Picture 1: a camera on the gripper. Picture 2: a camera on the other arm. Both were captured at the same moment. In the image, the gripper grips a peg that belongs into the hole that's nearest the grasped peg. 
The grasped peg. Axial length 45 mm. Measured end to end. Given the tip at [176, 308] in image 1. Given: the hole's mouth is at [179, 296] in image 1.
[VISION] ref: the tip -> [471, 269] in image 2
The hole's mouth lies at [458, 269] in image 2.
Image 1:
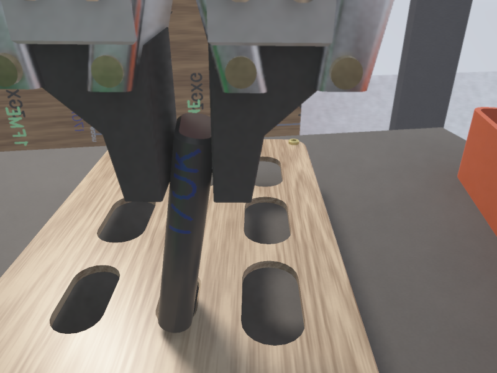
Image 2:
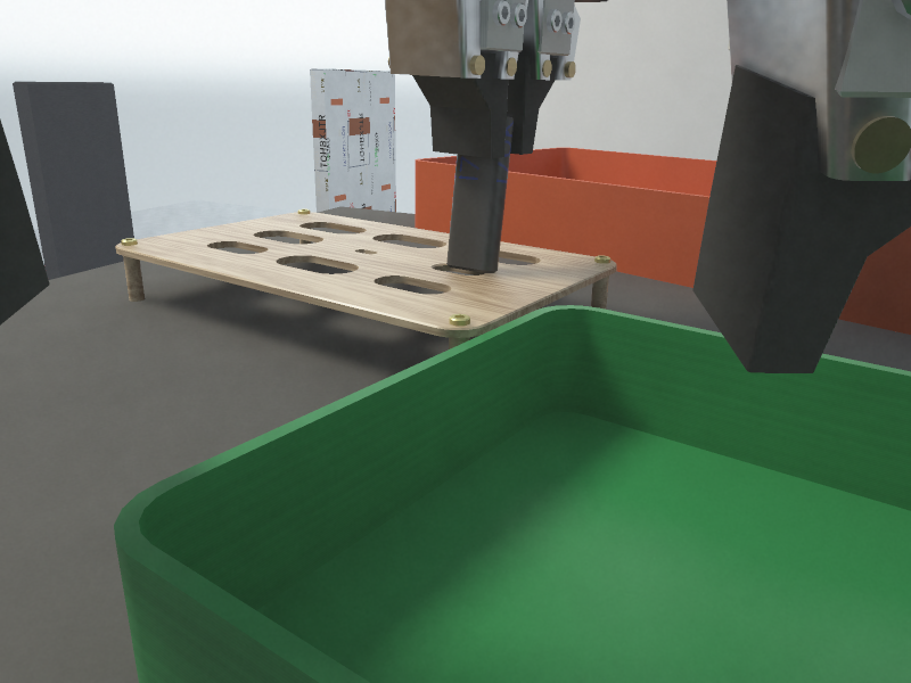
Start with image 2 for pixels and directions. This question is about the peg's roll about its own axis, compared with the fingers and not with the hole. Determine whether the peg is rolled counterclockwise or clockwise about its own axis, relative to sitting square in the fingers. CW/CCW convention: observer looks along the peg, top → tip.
counterclockwise
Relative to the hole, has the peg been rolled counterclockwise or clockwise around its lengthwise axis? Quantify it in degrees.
6 deg counterclockwise
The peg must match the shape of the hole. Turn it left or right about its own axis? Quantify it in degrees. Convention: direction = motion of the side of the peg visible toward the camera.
6 deg left
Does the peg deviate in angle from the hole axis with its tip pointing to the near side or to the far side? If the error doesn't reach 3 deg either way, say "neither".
near side
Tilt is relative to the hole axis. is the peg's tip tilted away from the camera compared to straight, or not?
no
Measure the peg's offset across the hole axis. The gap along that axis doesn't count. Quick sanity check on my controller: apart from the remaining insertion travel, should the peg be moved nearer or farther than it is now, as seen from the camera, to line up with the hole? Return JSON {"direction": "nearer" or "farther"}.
{"direction": "farther"}
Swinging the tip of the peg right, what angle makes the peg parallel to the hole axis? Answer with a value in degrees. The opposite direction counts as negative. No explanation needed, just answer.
4
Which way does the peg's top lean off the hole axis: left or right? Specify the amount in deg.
4 deg right
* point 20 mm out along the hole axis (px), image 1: [173, 226]
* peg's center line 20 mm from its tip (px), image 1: [184, 236]
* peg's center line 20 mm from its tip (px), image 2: [478, 201]
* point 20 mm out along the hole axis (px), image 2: [459, 202]
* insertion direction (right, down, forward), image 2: [-0.02, 0.94, 0.34]
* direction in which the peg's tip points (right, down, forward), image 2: [-0.10, 0.97, 0.21]
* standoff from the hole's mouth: 0.6 mm
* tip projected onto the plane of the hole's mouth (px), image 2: [471, 271]
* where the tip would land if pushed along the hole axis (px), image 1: [176, 310]
